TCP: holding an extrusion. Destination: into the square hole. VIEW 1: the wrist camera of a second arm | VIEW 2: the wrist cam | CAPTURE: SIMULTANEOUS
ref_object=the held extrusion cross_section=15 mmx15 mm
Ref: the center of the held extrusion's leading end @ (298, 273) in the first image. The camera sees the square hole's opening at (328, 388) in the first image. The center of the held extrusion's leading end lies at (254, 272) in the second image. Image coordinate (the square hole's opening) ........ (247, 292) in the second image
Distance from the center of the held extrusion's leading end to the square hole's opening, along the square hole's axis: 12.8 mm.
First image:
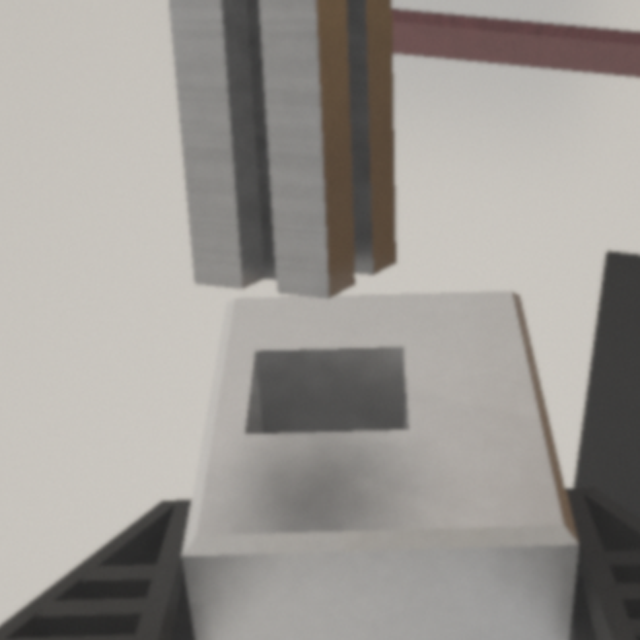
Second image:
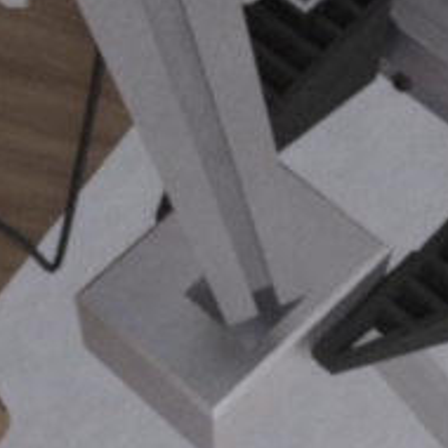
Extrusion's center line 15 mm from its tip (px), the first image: (290, 118)
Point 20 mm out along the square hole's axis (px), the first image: (318, 211)
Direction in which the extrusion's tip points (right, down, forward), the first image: [0.02, 0.90, 0.43]
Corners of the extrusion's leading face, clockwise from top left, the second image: (199, 250), (279, 218), (310, 293), (228, 326)
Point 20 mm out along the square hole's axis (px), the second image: (251, 237)
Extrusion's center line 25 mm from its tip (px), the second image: (235, 219)
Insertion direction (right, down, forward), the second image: [0.05, 0.40, 0.91]
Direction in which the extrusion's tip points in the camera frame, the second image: [0.21, 0.25, 0.95]
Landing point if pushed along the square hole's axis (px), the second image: (251, 305)
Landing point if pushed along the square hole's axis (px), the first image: (306, 381)
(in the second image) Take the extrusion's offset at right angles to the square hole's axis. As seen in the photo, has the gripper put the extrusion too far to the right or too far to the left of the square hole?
It has put it too far to the right.
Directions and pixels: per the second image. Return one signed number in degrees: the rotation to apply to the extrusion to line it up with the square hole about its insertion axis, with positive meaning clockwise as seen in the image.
-27
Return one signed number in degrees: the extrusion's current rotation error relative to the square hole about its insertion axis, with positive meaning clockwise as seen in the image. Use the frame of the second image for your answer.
27
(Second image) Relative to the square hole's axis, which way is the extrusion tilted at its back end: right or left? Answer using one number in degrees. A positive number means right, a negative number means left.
-8
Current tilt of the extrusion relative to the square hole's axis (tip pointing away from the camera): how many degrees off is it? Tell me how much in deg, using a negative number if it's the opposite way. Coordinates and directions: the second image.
+10
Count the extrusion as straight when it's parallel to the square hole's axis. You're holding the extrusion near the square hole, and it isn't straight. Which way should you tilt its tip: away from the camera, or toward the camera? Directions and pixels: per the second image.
toward
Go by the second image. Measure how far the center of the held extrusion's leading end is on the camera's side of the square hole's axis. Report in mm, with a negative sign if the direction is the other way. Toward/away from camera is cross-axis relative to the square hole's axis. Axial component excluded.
+2.7
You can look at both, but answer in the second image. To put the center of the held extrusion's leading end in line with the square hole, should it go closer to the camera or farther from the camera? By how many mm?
2.7 mm farther
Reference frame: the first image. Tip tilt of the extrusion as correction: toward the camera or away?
As correction, the tip should be tilted 13° away from the camera.
